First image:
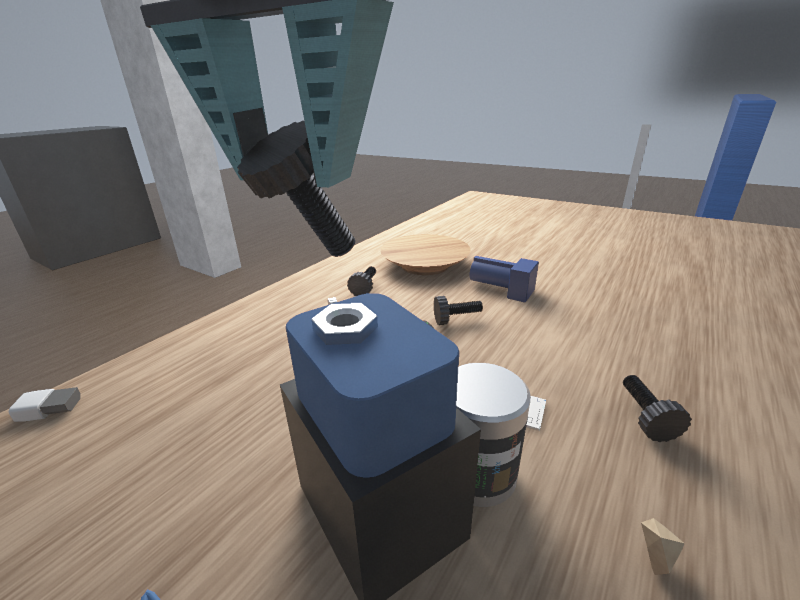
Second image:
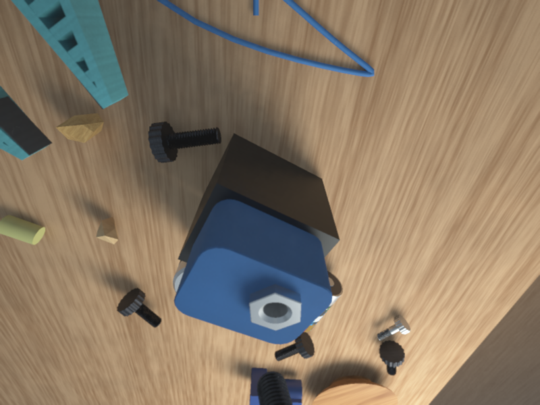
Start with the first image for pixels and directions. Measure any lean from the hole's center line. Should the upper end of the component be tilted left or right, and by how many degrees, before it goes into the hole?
Right, 24 degrees
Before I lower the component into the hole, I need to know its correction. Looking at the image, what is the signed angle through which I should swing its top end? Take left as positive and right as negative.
-24°
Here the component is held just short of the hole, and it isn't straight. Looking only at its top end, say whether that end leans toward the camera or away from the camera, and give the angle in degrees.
Toward the camera, 16°
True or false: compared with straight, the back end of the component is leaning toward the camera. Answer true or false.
true
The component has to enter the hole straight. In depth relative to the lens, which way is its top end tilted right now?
Toward the lens
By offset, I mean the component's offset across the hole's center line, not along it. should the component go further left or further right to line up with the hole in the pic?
further left
